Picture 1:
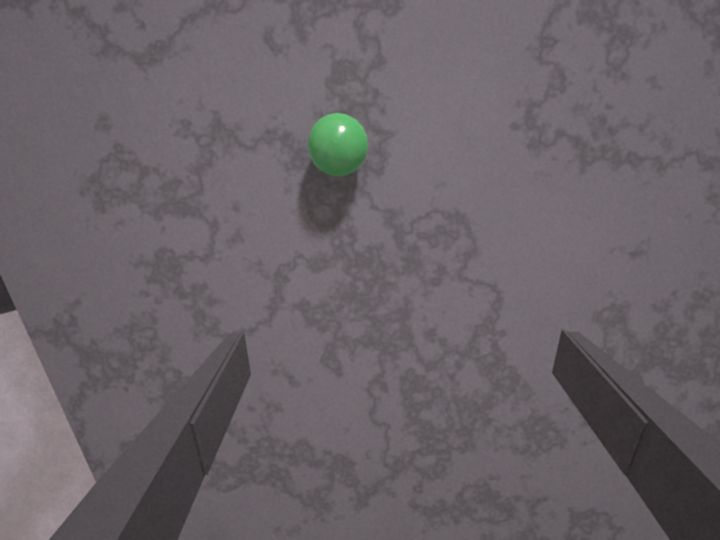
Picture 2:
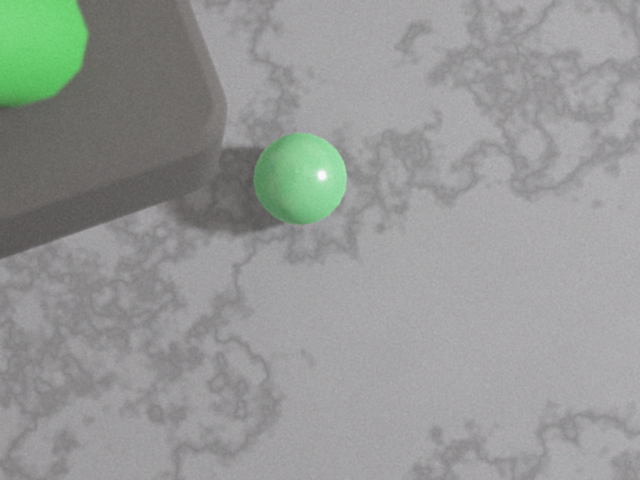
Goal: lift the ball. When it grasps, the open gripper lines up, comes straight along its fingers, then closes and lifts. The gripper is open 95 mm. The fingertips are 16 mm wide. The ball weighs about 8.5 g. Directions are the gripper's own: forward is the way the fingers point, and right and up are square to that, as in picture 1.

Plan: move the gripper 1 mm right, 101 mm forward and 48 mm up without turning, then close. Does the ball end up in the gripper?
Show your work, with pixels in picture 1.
Open fingertips: (295, 155) and (483, 152)
Their height above the table: 15 mm
Way in: clear.
The fingers overlap it by 14 mm from their tips.
Width at the pads: 29 mm
Once gripped, the pads press on it about 10° from head-on.
Weight: about 8.5 g
Center of mass: (338, 145)
The pads can hold that.
Answer: Yes

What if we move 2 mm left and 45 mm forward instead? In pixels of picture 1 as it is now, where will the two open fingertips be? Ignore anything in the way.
(273, 289) and (499, 287)

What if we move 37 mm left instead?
(129, 354) and (433, 352)

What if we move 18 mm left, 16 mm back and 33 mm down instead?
(189, 475) and (501, 475)

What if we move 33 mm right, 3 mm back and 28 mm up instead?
(351, 273) and (704, 269)
